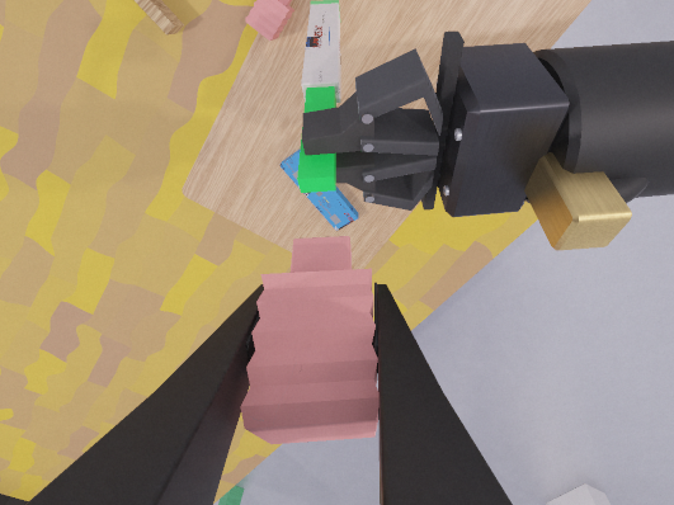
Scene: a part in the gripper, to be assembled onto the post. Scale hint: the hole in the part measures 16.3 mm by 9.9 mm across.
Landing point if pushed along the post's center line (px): (325, 193)

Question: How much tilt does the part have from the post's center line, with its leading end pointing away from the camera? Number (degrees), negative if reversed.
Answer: 0
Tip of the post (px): (316, 185)
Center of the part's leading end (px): (323, 247)
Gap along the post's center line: 27.8 mm
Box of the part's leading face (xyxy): [292, 235, 351, 258]

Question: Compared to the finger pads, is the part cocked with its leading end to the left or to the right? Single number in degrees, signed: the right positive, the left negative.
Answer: -3

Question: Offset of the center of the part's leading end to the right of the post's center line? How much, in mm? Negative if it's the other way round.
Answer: 3.7

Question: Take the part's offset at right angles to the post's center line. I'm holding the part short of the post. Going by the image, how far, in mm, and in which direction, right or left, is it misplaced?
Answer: 3.7 mm, right

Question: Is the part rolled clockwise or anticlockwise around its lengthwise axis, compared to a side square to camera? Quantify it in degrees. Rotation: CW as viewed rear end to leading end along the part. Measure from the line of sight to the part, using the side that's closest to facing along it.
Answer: 7 degrees anticlockwise

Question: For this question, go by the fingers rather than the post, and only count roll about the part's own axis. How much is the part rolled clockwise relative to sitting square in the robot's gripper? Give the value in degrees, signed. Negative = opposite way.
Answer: 0
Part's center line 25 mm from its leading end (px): (321, 309)
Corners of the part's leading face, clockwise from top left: (292, 238), (350, 235), (351, 256), (299, 258)

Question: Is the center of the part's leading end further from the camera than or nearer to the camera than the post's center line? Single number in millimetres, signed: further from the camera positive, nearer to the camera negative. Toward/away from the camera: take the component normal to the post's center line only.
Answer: 5.4

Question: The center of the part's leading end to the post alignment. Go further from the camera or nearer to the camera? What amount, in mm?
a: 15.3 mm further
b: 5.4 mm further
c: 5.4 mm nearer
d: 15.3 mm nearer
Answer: c
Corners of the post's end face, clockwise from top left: (297, 179), (333, 176), (335, 190), (300, 192)
